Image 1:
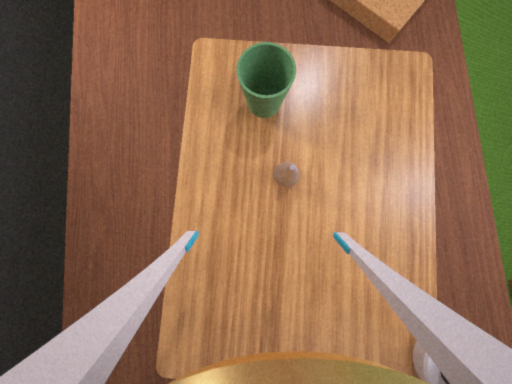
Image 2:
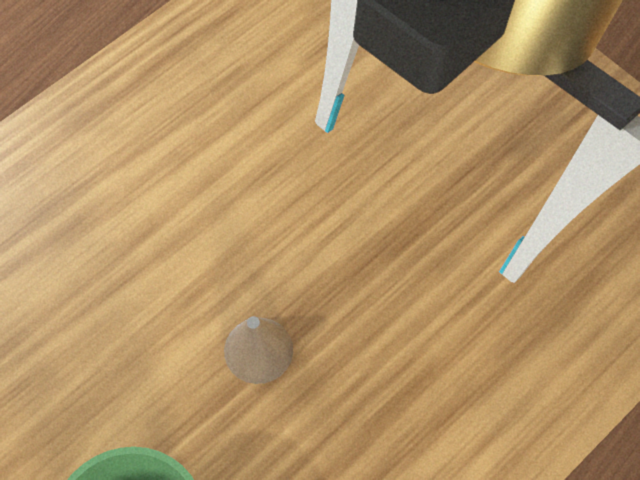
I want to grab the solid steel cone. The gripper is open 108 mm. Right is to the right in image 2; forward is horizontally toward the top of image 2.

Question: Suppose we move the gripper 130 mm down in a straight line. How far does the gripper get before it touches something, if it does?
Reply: All the way
